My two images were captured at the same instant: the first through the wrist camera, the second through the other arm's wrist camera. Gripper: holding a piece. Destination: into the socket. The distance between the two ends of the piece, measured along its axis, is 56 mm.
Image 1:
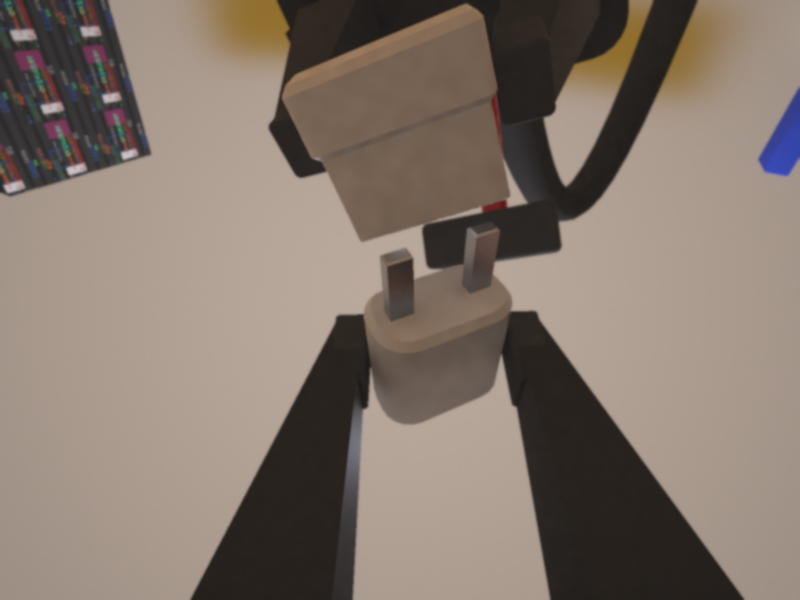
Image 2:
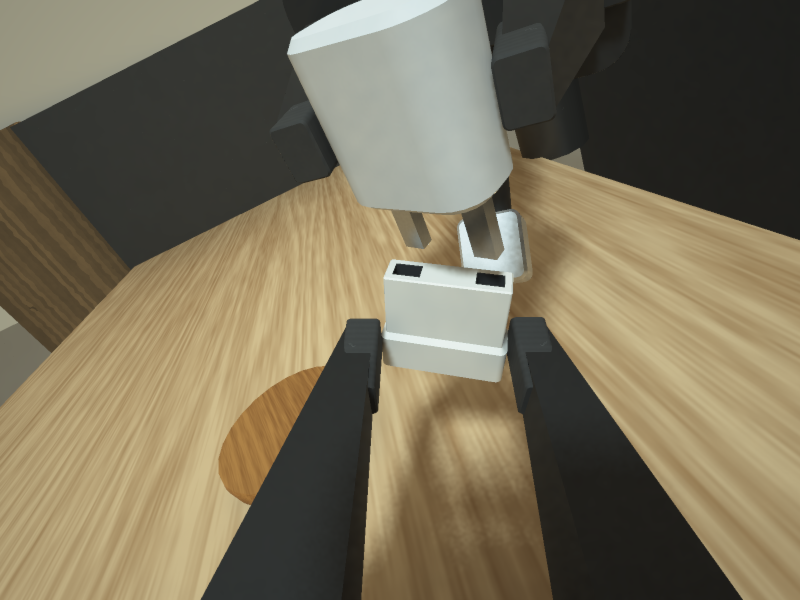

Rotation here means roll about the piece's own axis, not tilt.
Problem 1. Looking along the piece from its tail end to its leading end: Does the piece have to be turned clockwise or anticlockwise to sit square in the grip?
Anticlockwise

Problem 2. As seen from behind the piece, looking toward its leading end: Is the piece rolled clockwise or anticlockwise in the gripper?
Clockwise
